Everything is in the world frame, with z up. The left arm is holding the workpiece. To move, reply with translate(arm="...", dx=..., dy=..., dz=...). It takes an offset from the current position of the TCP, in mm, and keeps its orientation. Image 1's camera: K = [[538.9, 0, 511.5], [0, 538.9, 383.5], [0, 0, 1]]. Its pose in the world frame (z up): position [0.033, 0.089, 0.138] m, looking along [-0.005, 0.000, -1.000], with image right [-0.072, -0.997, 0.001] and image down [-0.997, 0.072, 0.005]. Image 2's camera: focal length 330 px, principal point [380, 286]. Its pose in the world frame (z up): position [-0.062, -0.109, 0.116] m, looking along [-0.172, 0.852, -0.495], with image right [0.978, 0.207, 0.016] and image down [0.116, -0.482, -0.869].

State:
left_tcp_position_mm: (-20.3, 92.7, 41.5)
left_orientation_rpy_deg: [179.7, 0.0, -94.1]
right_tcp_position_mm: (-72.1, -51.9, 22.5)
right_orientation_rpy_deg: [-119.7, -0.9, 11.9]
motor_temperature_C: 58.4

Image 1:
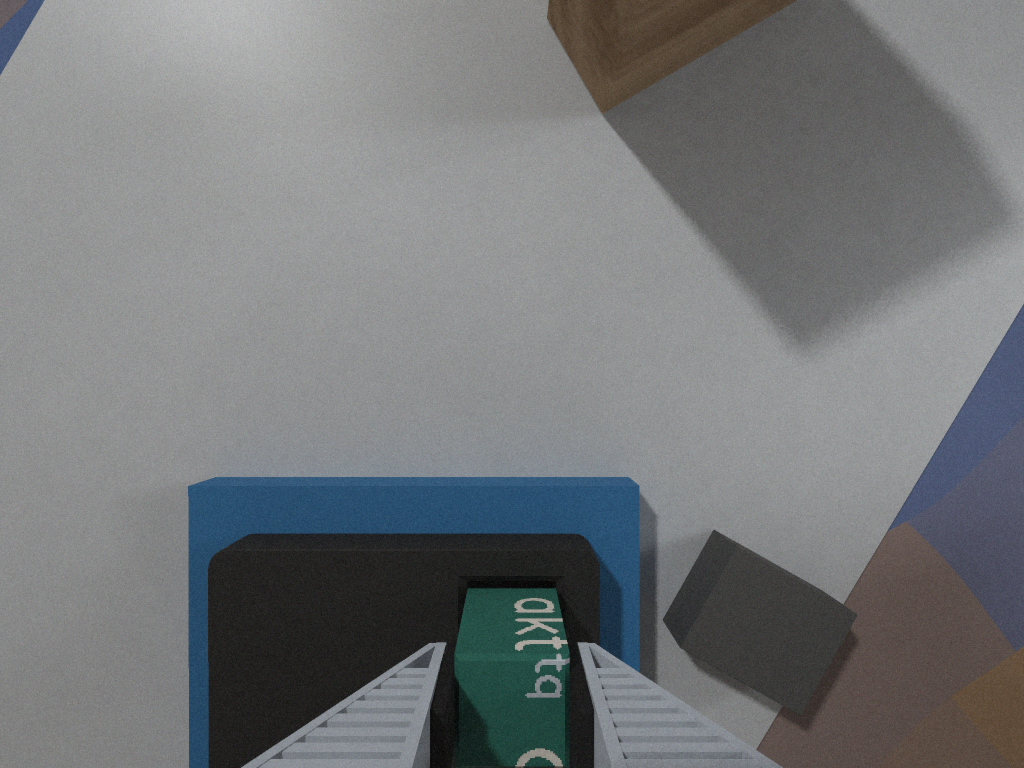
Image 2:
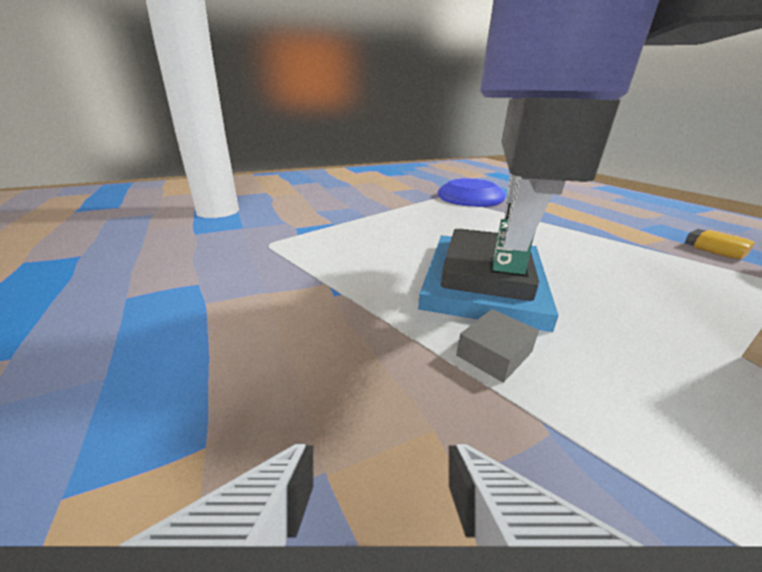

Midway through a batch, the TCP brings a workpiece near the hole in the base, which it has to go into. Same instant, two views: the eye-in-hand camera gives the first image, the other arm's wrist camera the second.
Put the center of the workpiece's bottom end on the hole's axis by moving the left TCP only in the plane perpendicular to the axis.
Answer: translate(arm="left", dx=0.1, dy=0.0, dz=0.0)
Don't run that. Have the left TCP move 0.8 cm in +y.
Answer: translate(arm="left", dx=0.0, dy=8.0, dz=0.0)
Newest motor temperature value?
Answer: 58.4 C
